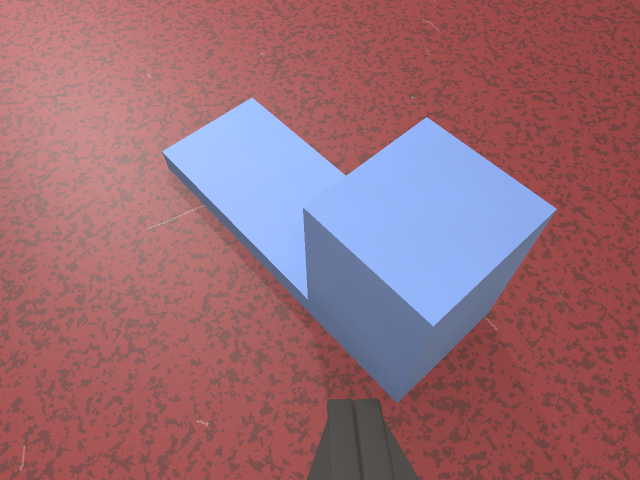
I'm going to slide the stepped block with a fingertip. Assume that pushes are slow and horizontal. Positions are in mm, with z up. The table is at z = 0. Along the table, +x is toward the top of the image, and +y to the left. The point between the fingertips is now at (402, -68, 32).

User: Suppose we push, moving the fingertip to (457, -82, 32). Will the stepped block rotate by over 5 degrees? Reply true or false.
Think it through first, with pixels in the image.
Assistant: The push goes from (353, 410) to (389, 252).
In the image, it goes mostly up.
The center of mass is at (370, 246). Projected to the push's height, it's at (370, 240).
The push's line passes right of the center of mass.
Pushing up, right of the center of mass, turns it counterclockwise.
Answer: true
